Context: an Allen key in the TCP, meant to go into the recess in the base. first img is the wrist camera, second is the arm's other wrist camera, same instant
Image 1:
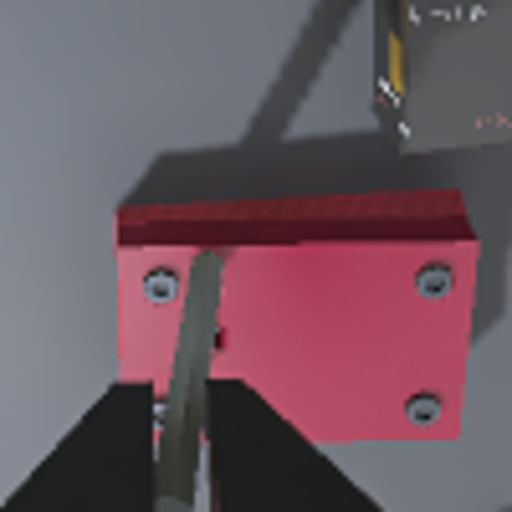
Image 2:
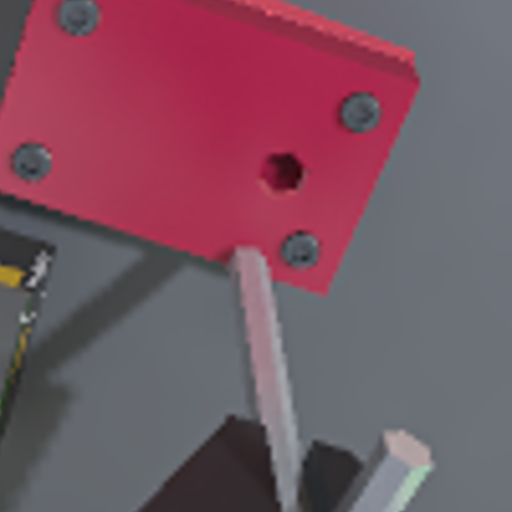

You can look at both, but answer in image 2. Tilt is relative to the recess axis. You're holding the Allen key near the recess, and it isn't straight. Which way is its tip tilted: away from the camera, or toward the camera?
toward
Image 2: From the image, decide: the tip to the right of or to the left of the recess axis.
Left
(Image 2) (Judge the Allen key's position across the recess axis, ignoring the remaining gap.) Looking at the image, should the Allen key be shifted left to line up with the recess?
No
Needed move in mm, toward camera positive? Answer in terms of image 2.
11.0 mm
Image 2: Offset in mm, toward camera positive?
-11.0 mm
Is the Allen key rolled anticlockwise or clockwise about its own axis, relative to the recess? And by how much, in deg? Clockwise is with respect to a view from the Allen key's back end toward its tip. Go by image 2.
Unclear from this view: somewhere between 14° clockwise and 19° anticlockwise. I'd look again from closer, or from another side.
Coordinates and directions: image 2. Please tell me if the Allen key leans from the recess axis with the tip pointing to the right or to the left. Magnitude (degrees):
Left, 5°
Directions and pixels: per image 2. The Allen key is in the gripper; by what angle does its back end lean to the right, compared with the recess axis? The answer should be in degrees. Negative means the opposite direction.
5
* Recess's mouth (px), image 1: (205, 339)
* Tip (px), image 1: (208, 266)
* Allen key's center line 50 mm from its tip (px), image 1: (175, 472)
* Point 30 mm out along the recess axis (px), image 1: (216, 470)
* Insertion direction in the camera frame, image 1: [0.02, -0.46, 0.89]
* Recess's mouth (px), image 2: (282, 175)
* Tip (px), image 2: (247, 261)
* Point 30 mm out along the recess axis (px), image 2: (288, 290)
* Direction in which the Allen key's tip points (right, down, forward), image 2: [-0.06, -0.57, 0.82]
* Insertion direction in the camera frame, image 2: [0.02, -0.49, 0.87]
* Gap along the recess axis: 1.7 mm
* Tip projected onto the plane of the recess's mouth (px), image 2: (247, 255)
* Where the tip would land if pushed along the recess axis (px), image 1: (207, 260)
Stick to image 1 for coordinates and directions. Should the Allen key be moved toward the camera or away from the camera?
away from the camera
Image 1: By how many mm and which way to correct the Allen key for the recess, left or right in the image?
1.3 mm left
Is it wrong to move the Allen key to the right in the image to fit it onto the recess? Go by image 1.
Yes
